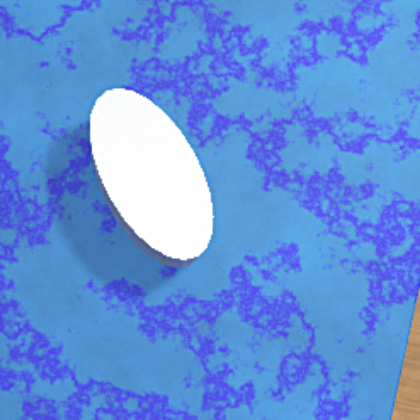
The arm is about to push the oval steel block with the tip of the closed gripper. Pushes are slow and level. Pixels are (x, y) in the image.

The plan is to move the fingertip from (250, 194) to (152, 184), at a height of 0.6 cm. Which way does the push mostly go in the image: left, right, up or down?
left

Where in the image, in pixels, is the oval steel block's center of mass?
(149, 181)

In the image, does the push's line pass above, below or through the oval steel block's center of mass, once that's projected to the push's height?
Through it

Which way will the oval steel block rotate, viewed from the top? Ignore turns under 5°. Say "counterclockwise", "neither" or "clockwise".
neither
